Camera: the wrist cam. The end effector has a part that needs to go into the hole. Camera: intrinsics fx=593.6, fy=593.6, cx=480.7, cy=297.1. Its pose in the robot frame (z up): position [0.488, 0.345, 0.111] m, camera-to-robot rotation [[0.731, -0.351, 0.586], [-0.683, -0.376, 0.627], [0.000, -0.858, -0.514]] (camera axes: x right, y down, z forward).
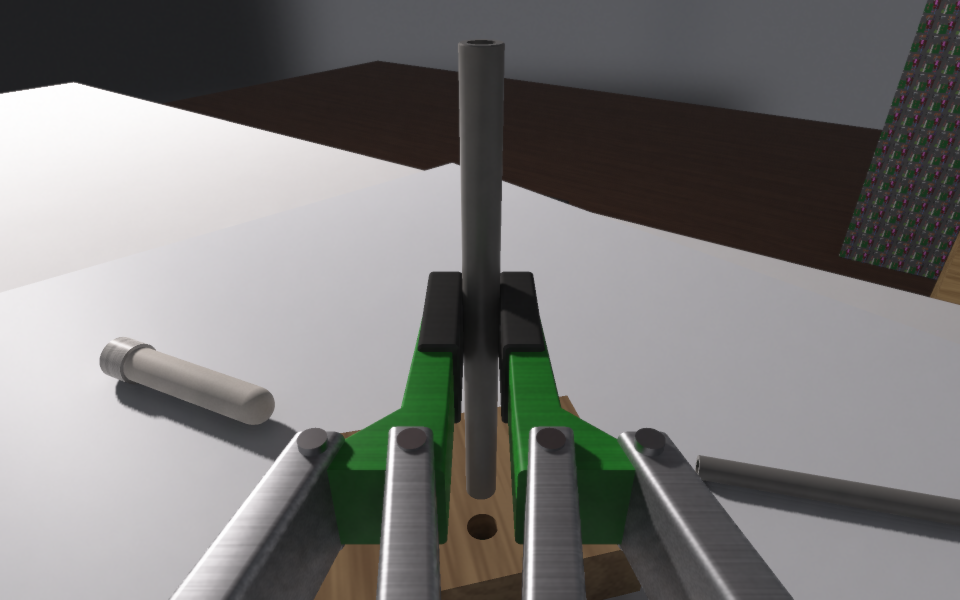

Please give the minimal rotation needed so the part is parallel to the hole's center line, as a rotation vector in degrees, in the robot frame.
[0, 0, 0]
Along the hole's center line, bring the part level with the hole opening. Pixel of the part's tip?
(481, 514)
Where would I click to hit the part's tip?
(481, 487)
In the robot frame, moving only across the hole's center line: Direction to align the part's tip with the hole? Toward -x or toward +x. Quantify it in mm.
3 mm -x
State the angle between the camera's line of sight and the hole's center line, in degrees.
38
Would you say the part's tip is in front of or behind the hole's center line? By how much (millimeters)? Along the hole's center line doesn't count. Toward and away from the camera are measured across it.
4 mm behind
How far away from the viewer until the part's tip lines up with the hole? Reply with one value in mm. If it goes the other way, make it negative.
-4
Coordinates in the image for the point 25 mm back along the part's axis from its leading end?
(481, 420)
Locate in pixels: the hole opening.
(482, 526)
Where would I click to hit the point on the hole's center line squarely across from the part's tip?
(482, 499)
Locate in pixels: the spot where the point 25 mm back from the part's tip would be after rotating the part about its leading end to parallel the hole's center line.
(480, 420)
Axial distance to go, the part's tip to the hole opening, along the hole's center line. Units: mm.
11 mm
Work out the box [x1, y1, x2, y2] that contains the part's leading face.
[466, 476, 495, 499]
